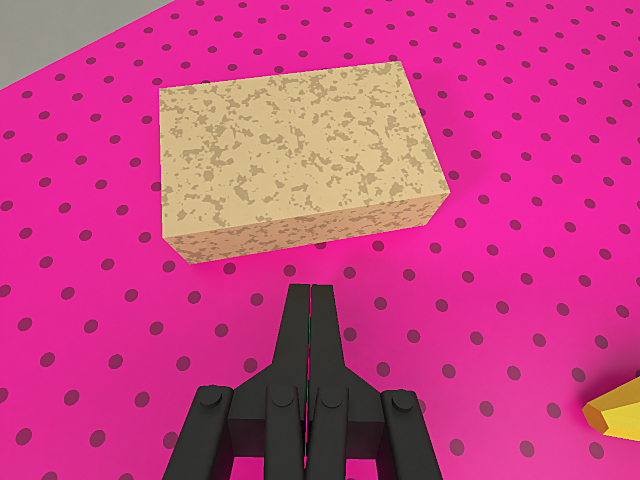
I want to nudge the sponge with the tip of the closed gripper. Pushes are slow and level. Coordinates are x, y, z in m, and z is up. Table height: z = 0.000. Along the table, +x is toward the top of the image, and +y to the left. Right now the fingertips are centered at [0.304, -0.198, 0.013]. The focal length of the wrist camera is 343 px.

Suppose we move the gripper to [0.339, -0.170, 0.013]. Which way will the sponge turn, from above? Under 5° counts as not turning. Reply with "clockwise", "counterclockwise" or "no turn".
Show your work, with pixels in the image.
The push goes from [310, 302] to [234, 205].
In the image, it goes mostly up.
The center of mass is at [298, 159].
The push's line passes left of the center of mass.
Pushing up, left of the center of mass, turns it clockwise.
Answer: clockwise
